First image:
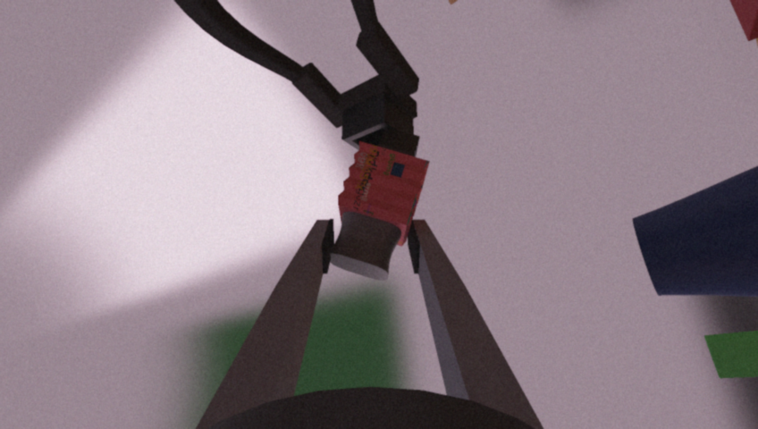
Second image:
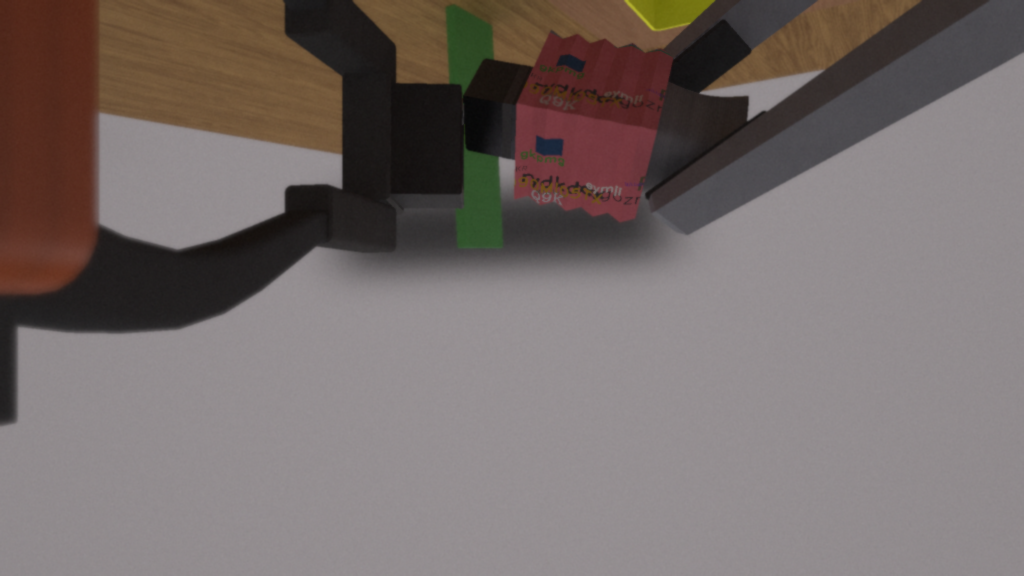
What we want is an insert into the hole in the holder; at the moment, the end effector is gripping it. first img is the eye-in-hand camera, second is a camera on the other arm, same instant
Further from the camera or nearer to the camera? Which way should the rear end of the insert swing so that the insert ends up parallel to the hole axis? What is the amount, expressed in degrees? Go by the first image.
2° further
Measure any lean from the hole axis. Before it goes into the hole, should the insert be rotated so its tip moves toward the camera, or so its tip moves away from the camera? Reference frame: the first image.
It should be rotated so its tip moves toward the camera.
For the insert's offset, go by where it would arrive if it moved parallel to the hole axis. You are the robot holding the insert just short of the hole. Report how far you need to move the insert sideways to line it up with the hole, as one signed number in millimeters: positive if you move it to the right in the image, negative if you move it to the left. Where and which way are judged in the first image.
-10.8 mm
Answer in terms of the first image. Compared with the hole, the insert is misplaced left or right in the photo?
Right
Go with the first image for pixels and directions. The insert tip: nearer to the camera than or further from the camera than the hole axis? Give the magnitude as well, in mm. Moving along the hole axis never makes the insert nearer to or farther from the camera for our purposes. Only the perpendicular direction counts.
5.4 mm nearer
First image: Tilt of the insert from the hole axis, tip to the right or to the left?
Right
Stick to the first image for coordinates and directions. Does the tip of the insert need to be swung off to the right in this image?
No.
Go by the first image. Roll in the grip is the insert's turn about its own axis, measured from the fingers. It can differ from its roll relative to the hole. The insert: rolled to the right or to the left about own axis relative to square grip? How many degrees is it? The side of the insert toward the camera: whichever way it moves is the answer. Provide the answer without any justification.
0°
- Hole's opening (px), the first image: (378, 142)
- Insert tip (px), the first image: (401, 140)
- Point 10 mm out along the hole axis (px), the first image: (378, 161)
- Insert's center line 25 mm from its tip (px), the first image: (385, 187)
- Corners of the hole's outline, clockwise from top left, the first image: (354, 140), (382, 129), (402, 144), (375, 154)
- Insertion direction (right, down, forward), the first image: [0.00, -0.93, 0.37]
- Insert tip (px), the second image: (473, 104)
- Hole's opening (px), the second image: (463, 151)
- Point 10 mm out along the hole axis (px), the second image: (504, 151)
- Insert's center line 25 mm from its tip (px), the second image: (573, 123)
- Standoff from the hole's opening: 2.6 mm
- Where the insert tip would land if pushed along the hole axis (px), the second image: (463, 104)
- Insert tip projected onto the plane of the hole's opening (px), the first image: (401, 136)
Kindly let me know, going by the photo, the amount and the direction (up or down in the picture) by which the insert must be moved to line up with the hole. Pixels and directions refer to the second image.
Down, 11.1 mm
